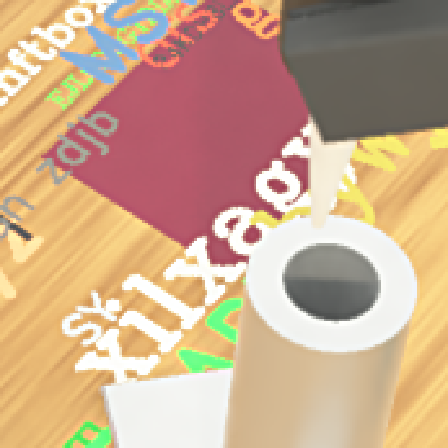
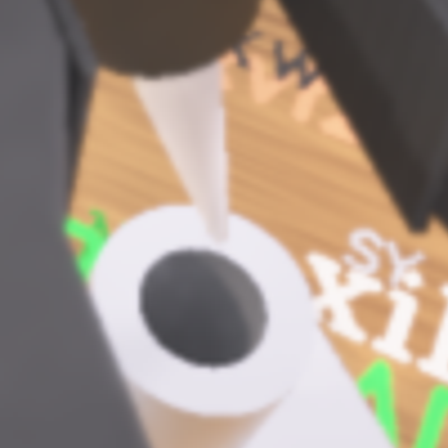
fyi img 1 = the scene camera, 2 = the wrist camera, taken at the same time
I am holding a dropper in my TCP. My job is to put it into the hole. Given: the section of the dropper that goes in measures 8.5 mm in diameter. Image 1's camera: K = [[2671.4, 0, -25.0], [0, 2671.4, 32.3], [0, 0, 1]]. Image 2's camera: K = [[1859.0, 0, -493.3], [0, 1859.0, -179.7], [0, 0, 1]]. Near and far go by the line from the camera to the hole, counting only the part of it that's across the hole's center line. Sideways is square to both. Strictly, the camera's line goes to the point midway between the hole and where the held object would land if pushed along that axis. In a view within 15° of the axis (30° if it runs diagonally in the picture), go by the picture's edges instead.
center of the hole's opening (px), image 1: (331,281)
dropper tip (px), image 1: (317,222)
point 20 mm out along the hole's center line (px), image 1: (350,179)
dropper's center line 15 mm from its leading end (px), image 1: (326,174)
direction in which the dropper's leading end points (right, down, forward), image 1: [0.05, 0.43, 0.90]
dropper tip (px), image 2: (219,235)
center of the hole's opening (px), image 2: (202,306)
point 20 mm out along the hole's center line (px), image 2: (248,229)
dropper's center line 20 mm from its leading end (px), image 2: (197,151)
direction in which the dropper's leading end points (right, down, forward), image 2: [0.39, 0.53, 0.76]
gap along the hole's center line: 11.3 mm
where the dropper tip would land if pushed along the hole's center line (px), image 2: (195,278)
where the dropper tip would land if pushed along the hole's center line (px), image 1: (307,279)
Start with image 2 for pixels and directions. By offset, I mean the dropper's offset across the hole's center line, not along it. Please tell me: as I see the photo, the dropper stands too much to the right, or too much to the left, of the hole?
Too much to the left
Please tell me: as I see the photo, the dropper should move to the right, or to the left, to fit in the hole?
To the right
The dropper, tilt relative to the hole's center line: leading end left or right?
right
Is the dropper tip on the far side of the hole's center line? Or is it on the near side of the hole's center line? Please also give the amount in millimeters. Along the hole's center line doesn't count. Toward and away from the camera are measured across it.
2.2 mm to the far side
